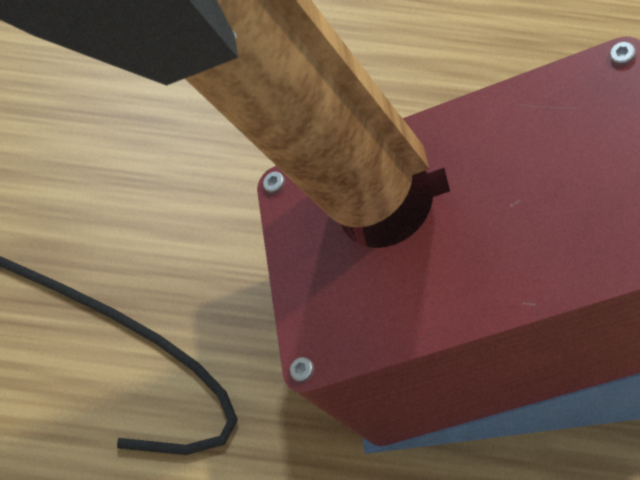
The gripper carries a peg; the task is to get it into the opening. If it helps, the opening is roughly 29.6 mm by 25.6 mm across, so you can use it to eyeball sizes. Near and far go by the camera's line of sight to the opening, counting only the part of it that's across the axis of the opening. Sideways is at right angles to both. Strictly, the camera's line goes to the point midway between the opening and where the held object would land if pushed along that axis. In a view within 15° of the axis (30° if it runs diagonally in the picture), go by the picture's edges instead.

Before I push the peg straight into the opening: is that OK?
Not yet. Move the peg 0.5 mm right and 3.1 mm toward the camera. Then push it straight in.
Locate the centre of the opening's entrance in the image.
(384, 201)
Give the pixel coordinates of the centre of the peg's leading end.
(365, 180)
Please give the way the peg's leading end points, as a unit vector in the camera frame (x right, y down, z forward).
[0.42, 0.38, 0.82]
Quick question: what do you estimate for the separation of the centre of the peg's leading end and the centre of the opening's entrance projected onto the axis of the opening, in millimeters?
8.1 mm
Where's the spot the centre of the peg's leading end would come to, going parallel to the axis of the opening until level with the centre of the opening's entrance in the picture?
(376, 194)
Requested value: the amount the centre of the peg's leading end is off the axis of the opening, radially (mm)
3.1 mm
